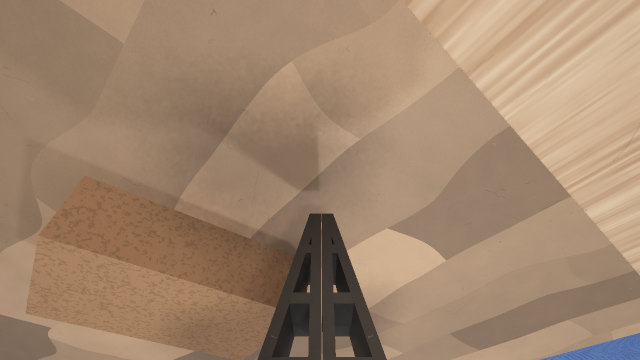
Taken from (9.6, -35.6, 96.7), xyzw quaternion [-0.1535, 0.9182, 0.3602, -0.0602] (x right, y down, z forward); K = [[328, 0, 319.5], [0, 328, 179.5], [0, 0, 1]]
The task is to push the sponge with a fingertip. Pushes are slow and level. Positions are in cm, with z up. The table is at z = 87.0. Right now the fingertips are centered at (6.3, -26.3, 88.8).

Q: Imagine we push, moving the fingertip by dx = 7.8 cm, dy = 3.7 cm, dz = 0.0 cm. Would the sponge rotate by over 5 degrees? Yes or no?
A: Yes

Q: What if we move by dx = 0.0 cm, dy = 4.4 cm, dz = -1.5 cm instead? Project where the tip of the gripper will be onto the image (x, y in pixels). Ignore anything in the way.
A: (292, 257)

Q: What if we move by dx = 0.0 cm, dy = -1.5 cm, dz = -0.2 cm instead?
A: (335, 200)
